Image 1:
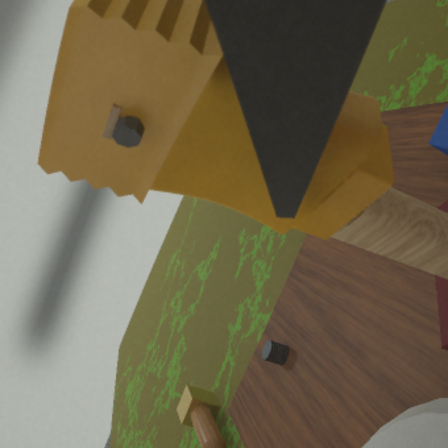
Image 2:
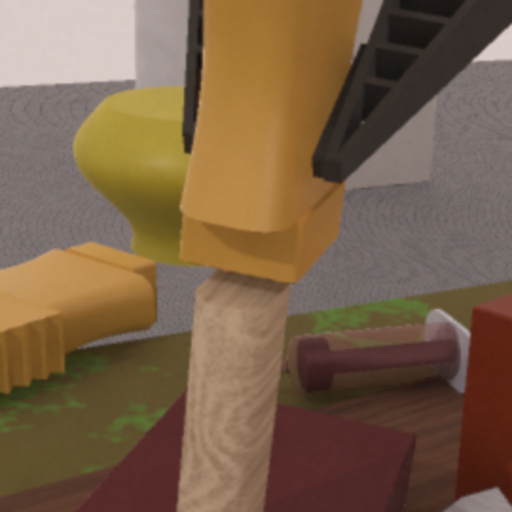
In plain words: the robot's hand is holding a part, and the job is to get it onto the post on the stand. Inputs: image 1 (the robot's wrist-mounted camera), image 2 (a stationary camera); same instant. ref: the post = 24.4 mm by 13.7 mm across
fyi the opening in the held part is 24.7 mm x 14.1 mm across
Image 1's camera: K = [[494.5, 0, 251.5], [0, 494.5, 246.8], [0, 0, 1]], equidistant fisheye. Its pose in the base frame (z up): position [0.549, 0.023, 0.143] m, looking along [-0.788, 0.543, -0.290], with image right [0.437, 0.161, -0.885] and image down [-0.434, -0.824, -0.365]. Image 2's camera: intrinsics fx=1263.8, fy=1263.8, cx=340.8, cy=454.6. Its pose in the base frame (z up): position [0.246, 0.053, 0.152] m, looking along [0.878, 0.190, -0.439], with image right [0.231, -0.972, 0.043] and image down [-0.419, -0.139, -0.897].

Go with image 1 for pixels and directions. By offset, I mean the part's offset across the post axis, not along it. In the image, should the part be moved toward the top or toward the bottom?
Bottom
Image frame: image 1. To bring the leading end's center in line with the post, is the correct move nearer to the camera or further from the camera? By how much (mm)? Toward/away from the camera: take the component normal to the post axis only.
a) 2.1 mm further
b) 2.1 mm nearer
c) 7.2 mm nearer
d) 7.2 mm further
d
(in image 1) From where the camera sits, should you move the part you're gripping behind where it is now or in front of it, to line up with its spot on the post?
Behind
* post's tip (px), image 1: [347, 207]
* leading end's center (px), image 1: [356, 184]
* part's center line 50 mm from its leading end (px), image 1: [190, 118]
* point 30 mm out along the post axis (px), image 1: [258, 172]
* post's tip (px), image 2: [244, 285]
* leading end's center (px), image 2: [262, 247]
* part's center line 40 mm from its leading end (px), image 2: [287, 21]
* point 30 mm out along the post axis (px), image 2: [262, 116]
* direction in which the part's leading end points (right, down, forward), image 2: [-0.13, 0.88, 0.46]
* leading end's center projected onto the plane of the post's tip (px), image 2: [260, 268]
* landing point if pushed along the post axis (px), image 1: [367, 189]
